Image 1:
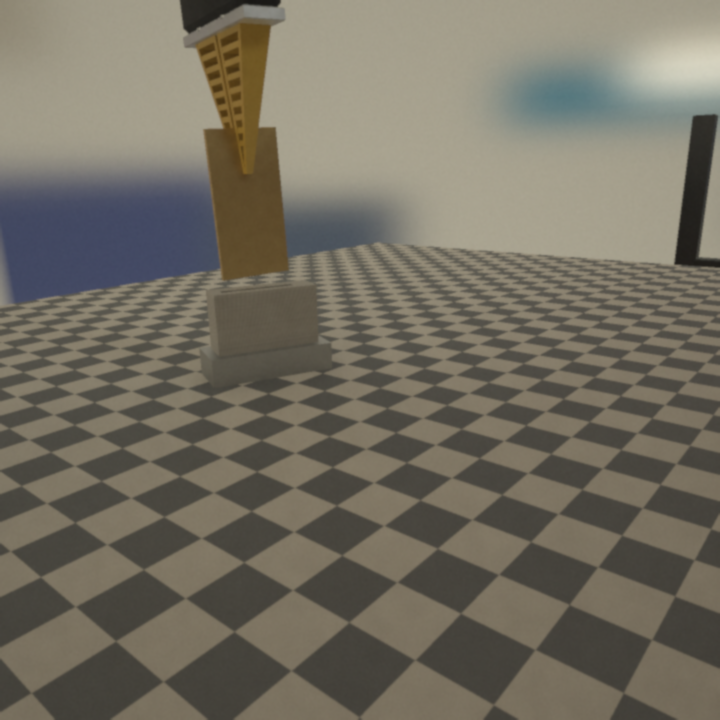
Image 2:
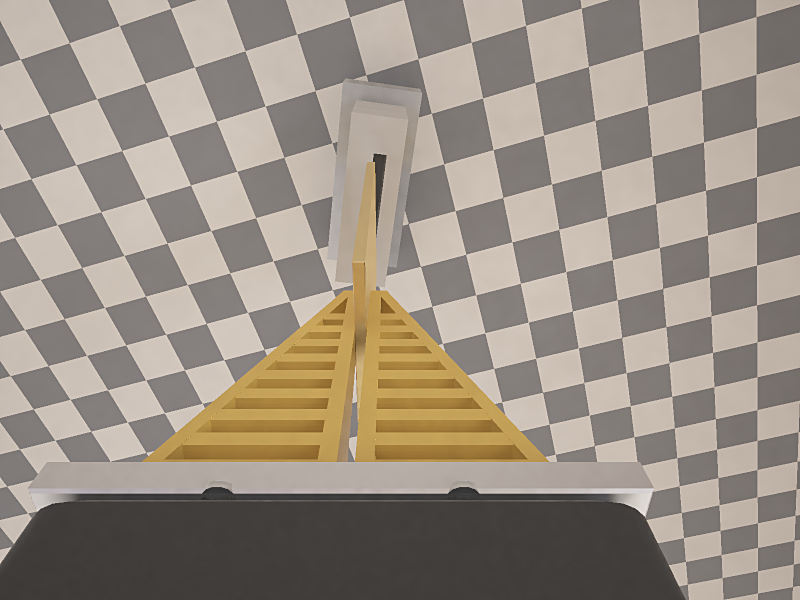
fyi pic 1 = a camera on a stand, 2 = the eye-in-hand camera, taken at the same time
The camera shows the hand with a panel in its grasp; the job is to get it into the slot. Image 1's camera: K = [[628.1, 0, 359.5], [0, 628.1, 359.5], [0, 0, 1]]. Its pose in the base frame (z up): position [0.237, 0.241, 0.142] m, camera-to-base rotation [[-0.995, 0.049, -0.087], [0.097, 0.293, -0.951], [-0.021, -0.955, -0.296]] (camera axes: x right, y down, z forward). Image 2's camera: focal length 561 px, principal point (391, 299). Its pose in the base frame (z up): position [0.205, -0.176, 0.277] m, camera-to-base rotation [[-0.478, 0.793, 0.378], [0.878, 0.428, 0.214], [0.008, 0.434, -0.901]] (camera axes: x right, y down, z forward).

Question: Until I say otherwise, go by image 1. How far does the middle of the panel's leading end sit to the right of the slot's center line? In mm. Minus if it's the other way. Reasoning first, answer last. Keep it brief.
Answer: Tip at (256, 275), slot at (257, 288)
Gap along the axis ≈ 8.1 mm
Pushed straight in, it lands at (257, 288)
Its miss has a component of 0.0 px left
Scale that way ≈ 1.63 px/mm
Offset = 0.0 / 1.63 = 0.0 mm
Answer: 0.0
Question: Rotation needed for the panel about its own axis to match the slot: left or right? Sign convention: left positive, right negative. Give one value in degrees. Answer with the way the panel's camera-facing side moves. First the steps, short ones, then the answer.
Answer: Across its tip, its midline runs from (222, 280) to (287, 270)
Matched to the slot, that would run from (221, 280) to (289, 270)
So it's rolled about 8° right
Answer: 8
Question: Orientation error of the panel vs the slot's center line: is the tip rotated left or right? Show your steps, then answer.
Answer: Tip at (256, 275)
50 mm back along its center line: (247, 191)
If it were straight, that would be at (250, 191)
The difference has a component of 3.1 px left
At about 1.7 px/mm, that's 3.1 / 1.7 = 1.8 mm
Its back end leans asin(1.8 / 50) = 2° that way, so its tip points right
Answer: right
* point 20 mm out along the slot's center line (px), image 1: (255, 256)
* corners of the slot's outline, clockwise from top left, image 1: (219, 291), (290, 284), (293, 285), (221, 292)
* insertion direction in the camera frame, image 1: [0.02, 0.96, 0.30]
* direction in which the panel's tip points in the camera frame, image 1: [0.06, 0.95, 0.31]
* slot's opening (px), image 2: (372, 214)
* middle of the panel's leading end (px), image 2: (372, 221)
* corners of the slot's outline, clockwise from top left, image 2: (373, 153), (386, 155), (371, 271), (360, 269)
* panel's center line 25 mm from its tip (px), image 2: (369, 247)
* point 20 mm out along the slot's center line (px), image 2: (371, 232)
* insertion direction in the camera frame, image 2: [-0.01, -0.43, 0.90]
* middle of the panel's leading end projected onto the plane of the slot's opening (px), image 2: (372, 214)
